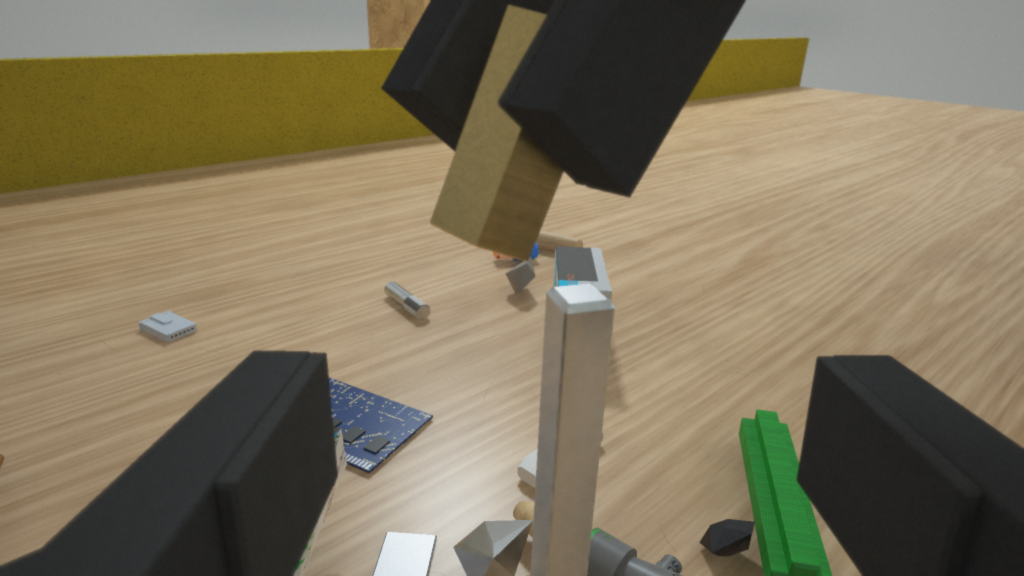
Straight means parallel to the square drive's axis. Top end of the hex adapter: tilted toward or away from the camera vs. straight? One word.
away
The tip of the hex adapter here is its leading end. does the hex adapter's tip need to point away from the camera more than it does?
yes
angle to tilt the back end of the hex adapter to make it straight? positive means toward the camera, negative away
+13°
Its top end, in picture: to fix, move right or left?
left
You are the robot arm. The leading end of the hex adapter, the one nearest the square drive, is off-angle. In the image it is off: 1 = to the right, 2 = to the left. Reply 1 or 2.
2
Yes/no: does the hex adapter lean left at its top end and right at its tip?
no
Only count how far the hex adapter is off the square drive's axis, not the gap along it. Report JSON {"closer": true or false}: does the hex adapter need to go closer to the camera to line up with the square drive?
{"closer": false}
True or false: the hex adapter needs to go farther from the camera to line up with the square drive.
True
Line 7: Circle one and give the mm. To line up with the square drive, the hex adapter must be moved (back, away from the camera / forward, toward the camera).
Back, away from the camera, 2.5 mm
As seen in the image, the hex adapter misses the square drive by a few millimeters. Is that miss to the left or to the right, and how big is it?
To the left, 17.3 mm
